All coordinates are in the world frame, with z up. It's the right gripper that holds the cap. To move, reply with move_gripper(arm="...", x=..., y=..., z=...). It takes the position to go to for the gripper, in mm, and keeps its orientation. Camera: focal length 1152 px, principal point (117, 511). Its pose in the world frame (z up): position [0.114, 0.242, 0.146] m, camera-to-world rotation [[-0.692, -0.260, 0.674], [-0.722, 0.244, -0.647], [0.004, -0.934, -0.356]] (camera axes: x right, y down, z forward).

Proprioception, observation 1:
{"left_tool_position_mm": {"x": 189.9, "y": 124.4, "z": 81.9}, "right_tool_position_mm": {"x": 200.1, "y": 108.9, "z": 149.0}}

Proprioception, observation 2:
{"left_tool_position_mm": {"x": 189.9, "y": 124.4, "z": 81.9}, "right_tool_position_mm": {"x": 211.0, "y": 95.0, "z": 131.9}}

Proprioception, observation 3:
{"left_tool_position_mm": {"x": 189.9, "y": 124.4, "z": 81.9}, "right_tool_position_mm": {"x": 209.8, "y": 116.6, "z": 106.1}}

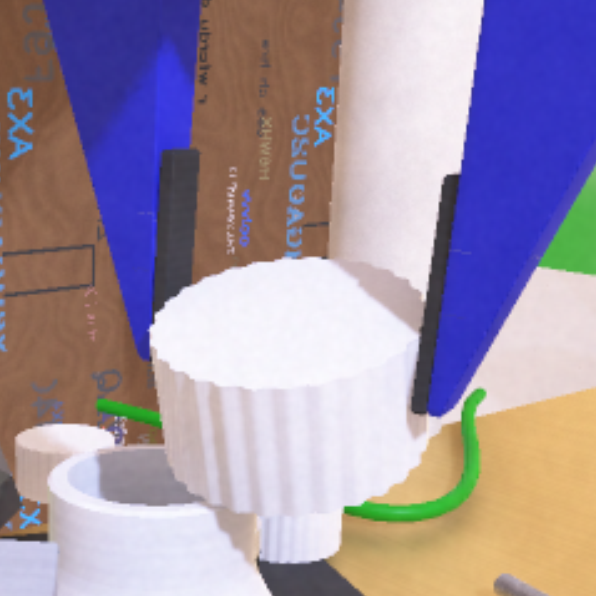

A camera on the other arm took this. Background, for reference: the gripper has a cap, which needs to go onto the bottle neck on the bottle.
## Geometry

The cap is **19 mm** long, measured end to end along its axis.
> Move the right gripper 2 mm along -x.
move_gripper(arm="right", x=207.8, y=116.6, z=106.1)
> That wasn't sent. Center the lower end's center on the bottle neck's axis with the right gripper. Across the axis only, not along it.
move_gripper(arm="right", x=225.4, y=129.5, z=106.1)
